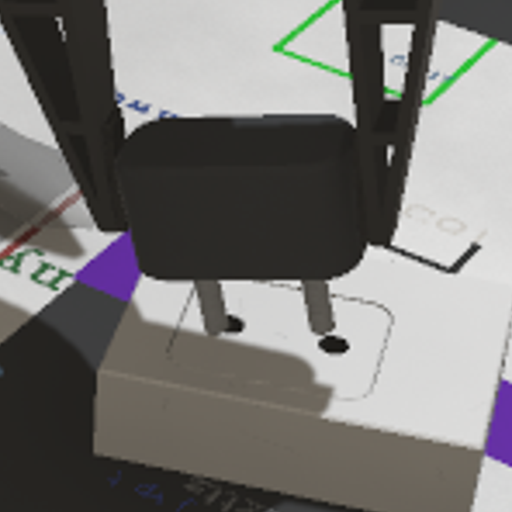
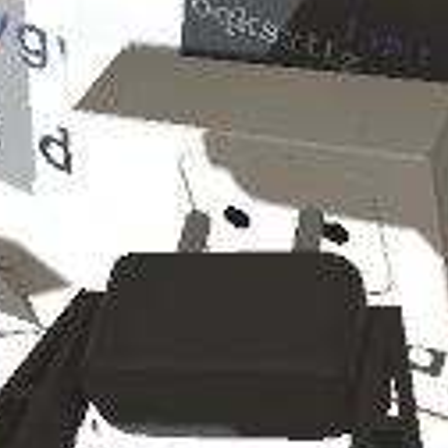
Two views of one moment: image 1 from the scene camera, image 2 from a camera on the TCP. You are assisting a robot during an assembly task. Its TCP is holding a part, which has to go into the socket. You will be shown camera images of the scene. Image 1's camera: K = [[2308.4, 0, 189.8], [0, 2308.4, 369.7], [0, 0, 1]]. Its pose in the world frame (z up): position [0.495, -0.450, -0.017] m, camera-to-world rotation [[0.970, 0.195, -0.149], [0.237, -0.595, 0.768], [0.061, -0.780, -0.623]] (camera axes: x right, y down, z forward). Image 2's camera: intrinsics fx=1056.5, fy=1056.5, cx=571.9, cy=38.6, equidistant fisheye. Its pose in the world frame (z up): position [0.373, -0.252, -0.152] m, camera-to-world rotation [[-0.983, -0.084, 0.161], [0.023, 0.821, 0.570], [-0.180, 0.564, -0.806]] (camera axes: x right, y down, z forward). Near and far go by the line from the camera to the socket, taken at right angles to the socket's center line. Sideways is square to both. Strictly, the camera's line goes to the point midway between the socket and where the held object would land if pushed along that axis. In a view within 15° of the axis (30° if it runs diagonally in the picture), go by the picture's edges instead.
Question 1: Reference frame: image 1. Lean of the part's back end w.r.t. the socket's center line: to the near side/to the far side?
Far side
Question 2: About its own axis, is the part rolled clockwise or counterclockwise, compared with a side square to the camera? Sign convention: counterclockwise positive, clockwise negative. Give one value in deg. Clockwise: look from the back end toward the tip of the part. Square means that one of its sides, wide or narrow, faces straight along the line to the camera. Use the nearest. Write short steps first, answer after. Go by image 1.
Across its tip, its midline runs from (206, 329) to (334, 329)
Square to the camera, that would run from (204, 342) to (335, 316)
So it's rolled about 20° clockwise
Answer: -20
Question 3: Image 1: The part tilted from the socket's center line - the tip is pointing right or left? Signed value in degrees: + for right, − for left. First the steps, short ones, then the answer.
Tip at (269, 329)
30 mm back along its center line: (240, 182)
If it were straight, that would be at (285, 185)
The difference has a component of 45.0 px left
At about 6.07 px/mm, that's 45.0 / 6.07 = 7.4 mm
Its back end leans asin(7.4 / 30) = 14° that way, so its tip points right
Answer: 14
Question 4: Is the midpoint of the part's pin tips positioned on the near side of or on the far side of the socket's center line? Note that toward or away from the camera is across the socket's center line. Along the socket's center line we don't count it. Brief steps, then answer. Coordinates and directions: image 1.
Image 1: tip at (269, 329), socket at (281, 334)
Image 2: tip at (254, 216), socket at (285, 225)
Let g be the gap along the axis, d the offset away from image 1's camera, and s the offset to the right in image 1
s ≈ -2.1 mm
In image 1 it looks 0.7 mm out along the axis: 0.79 g + 0.61 d = 0.7
In image 2 it looks -5.0 mm across the axis (right is positive): 0.63 d - 0.78 s = -5.0
Solving: g = 9.0 mm, d = -10.5 mm
Answer: Near side
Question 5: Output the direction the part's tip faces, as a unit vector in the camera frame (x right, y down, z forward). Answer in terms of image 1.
[0.18, 0.80, 0.57]
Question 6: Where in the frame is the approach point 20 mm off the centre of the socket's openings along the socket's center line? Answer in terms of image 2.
(240, 309)
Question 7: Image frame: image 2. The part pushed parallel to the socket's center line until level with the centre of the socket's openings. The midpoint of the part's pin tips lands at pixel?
(275, 180)
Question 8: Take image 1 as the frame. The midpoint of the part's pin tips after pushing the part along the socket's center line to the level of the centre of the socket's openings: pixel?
(265, 370)
